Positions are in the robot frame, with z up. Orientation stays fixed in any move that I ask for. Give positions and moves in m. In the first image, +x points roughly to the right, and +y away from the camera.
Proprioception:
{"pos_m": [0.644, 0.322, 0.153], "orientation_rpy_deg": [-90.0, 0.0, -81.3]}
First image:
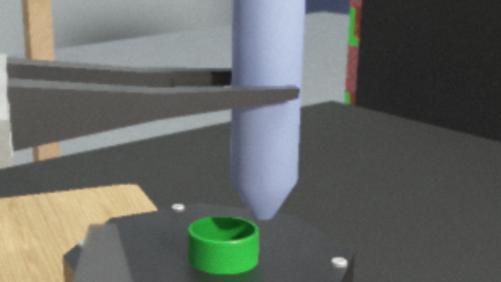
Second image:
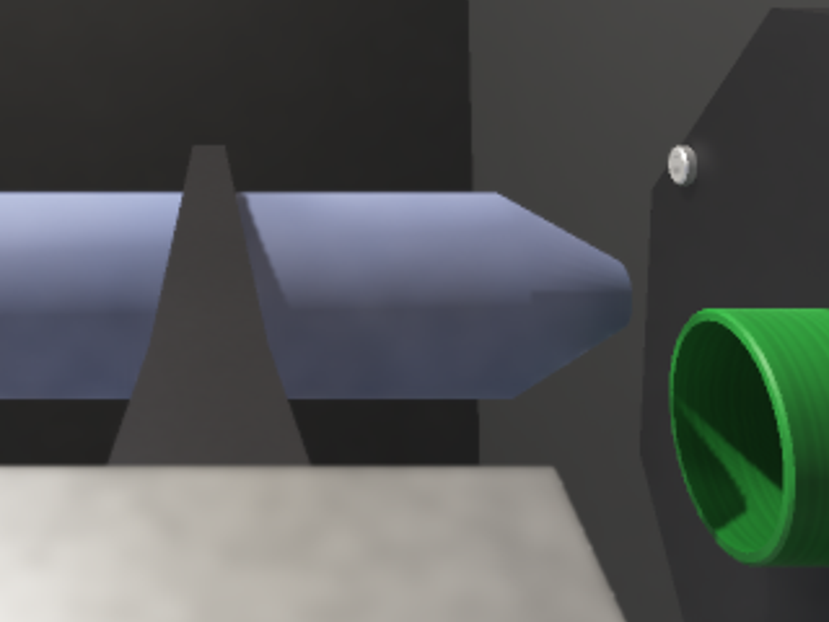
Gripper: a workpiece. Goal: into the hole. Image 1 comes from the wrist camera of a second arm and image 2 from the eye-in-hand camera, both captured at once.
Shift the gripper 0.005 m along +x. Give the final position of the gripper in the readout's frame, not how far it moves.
[0.649, 0.322, 0.153]
